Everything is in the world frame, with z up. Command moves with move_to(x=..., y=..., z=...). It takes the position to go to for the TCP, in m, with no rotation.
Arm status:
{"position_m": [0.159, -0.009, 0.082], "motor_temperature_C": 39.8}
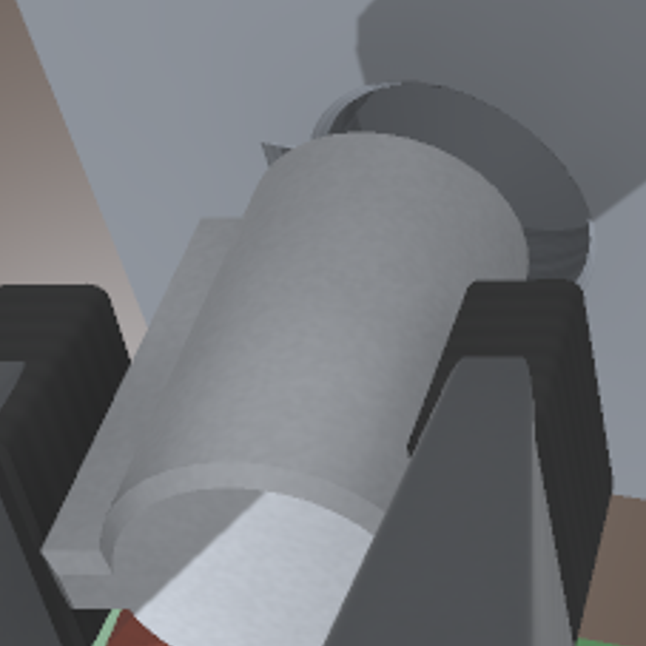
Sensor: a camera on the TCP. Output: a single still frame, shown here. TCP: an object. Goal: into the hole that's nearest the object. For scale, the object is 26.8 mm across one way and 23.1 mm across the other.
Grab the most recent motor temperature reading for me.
39.8 C
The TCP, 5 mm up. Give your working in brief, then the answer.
Now at [0.159, -0.009, 0.082]
Move by [0.000, 0.000, 0.005]
x: 0.159 + 0.000 = 0.159
y: -0.009 + 0.000 = -0.009
z: 0.082 + 0.005 = 0.087
So: move_to(x=0.159, y=-0.009, z=0.087)
